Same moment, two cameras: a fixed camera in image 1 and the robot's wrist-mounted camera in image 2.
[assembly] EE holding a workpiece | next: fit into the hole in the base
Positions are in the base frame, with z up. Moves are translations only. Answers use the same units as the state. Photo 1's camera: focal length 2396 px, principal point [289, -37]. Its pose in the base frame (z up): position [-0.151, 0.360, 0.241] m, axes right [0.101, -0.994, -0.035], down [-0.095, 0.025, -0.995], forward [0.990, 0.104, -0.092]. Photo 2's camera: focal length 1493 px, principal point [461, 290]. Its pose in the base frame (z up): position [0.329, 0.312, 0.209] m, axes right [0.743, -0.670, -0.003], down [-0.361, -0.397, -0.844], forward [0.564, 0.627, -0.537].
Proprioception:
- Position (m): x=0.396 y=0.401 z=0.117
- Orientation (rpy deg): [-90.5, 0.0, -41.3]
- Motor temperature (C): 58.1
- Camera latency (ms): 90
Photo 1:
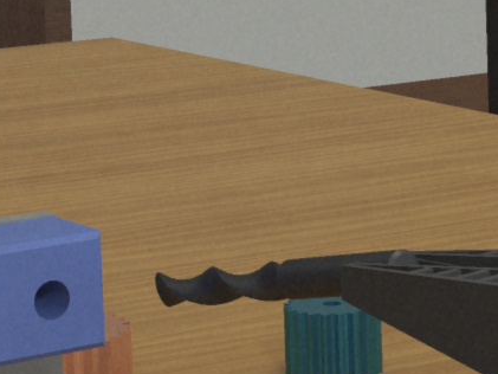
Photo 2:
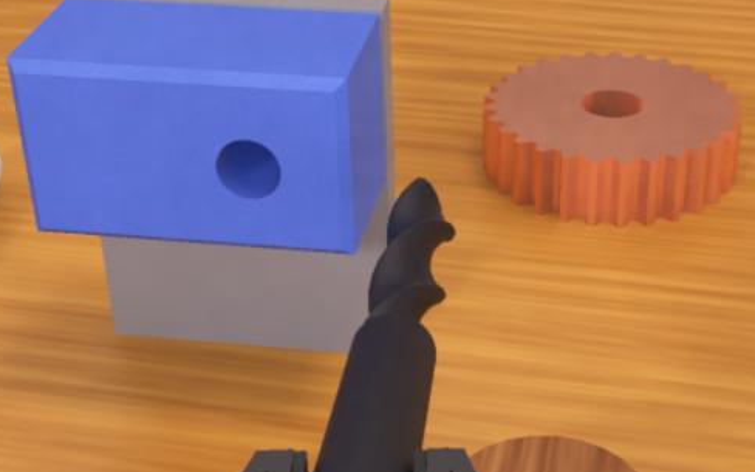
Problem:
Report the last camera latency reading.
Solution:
90 ms
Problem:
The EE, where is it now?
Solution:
x=0.396 y=0.401 z=0.117
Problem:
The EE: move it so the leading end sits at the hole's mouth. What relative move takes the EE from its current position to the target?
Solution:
x=-0.013 y=0.027 z=0.001
